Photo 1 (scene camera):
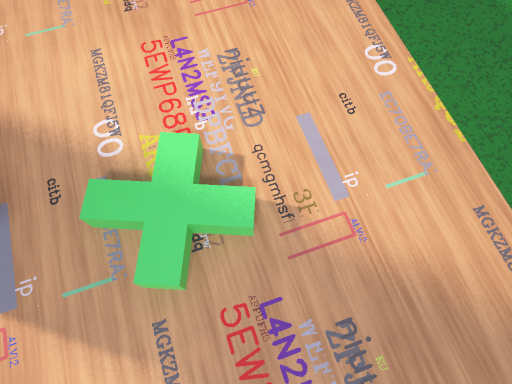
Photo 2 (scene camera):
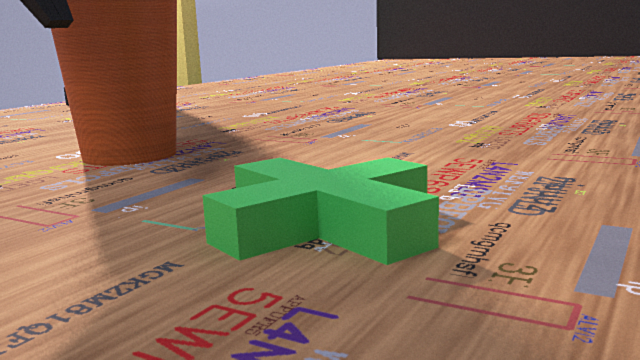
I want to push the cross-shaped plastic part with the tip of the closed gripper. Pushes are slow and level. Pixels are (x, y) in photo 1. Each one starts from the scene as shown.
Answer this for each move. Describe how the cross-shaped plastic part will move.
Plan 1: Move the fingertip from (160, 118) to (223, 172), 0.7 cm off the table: It slides, and turns clockwise by about 40° (seen from above).
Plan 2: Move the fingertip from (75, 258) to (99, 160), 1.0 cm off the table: It slides, and turns clockwise by about 25° (seen from above).
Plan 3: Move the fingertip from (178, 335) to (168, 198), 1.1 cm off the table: It slides along with almost no turn.
